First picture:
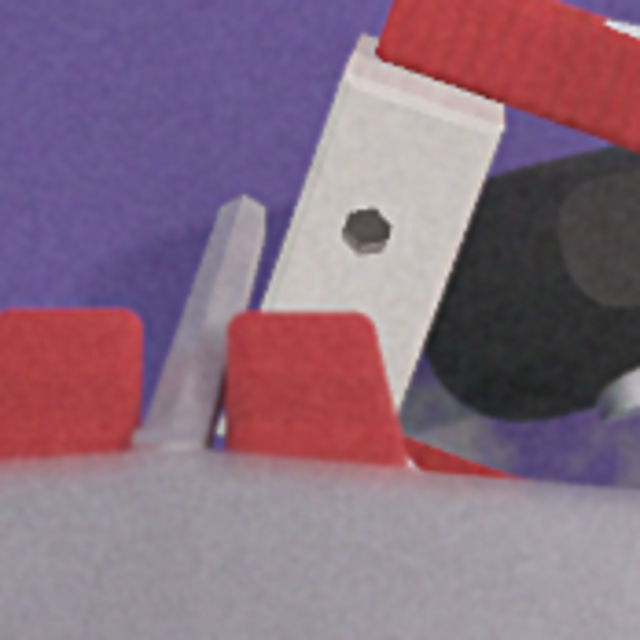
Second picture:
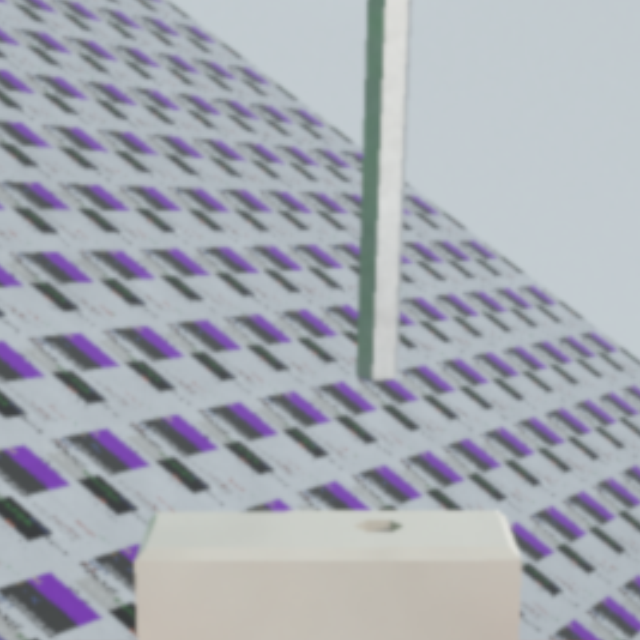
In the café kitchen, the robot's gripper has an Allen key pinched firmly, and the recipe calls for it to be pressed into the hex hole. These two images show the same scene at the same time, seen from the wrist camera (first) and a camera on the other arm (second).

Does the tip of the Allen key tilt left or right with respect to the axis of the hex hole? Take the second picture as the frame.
left
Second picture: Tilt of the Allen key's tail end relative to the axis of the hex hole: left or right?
right
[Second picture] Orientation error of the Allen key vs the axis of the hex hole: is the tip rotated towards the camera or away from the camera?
away
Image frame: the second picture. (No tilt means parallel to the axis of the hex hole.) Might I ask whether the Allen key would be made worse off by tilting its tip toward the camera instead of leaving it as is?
No
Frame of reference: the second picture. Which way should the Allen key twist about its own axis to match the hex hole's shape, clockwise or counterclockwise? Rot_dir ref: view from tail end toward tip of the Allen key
clockwise
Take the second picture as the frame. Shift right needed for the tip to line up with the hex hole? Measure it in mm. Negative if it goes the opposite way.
0.3
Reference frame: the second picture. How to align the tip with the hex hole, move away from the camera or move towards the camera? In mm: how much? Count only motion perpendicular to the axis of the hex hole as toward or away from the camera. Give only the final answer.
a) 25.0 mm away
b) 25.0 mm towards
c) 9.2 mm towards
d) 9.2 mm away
c
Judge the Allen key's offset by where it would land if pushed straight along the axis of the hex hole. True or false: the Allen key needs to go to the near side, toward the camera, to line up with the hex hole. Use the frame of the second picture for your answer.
True
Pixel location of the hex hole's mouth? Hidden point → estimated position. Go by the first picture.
[366, 232]
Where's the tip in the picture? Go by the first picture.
[243, 219]
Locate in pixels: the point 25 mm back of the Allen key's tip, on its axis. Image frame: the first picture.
[223, 286]
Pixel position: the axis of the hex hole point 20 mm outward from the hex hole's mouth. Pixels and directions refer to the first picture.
[351, 286]
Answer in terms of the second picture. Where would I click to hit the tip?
[376, 377]
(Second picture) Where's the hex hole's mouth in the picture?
[378, 526]
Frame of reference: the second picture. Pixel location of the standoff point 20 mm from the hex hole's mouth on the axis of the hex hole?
[380, 287]
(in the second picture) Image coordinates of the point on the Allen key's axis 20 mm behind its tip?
[384, 142]
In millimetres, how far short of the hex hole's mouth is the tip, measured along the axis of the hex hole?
10.9 mm
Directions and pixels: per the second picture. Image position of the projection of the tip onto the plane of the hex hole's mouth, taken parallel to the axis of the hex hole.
[375, 498]
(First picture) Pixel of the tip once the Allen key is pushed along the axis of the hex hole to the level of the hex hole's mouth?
[256, 193]
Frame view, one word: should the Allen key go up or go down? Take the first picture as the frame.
down
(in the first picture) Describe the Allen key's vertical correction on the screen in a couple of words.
Move it down
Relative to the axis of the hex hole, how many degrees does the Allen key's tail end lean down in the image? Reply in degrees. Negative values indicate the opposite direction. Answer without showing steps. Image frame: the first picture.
-1
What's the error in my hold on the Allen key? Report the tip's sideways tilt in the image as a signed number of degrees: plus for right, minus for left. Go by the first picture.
-3°
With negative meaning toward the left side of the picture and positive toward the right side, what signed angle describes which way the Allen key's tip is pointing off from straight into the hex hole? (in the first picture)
-3°
